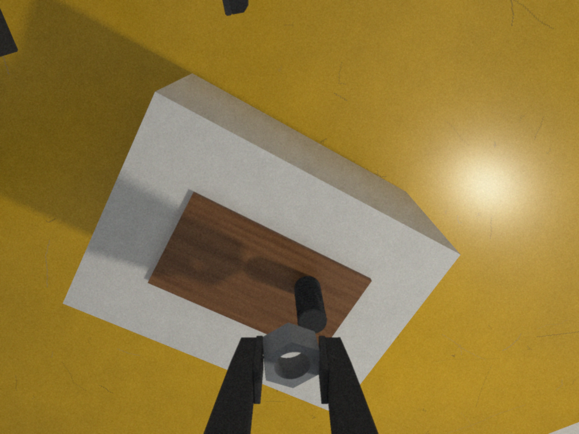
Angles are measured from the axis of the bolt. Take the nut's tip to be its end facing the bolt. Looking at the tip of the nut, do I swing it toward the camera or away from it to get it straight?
Away

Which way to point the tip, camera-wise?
Away from the camera.

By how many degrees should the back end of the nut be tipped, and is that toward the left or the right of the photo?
4°, toward the left.

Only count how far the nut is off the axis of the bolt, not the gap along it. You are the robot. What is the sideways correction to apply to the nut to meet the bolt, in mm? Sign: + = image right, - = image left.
+8 mm

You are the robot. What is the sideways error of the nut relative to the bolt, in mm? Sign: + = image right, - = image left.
-8 mm
